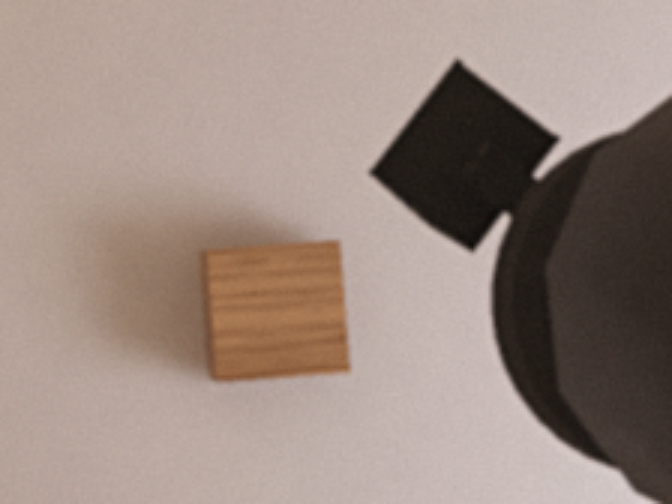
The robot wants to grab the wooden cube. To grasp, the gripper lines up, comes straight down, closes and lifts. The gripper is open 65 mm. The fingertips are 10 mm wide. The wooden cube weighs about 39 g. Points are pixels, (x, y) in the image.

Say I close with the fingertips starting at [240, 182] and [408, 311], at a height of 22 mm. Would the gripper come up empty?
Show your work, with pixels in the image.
Way in: clear.
The fingers overlap it by 18 mm from their tips.
They meet a corner or a slope.
That's too steep for friction to hold.
Answer: Yes.
